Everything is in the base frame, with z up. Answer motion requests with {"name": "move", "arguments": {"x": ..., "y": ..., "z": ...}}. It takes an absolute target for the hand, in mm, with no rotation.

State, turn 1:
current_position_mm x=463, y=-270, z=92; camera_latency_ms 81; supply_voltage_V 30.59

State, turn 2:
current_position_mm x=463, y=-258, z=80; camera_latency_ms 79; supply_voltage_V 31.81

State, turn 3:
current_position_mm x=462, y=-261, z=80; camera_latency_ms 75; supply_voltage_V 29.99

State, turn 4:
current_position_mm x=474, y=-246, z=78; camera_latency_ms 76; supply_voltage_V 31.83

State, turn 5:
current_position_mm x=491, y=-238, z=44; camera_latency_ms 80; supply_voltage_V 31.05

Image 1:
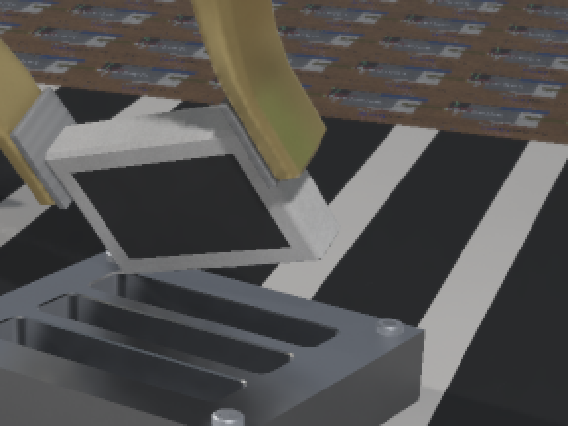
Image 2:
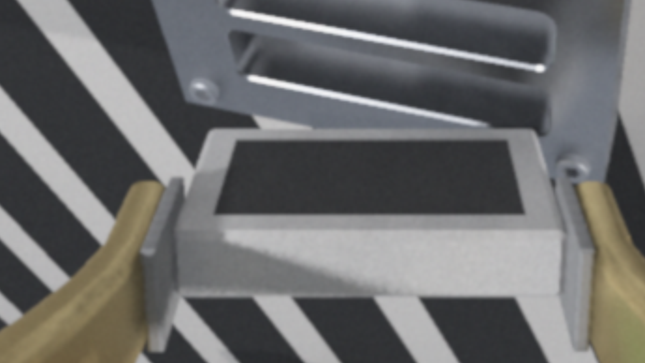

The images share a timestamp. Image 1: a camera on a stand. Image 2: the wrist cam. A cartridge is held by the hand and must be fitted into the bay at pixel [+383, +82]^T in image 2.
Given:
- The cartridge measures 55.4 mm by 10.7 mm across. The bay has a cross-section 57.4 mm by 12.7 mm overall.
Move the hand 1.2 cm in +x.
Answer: {"name": "move", "arguments": {"x": 503, "y": -238, "z": 44}}
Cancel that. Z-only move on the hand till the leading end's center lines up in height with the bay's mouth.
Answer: {"name": "move", "arguments": {"x": 491, "y": -238, "z": 34}}
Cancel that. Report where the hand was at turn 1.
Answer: x=463, y=-270, z=92
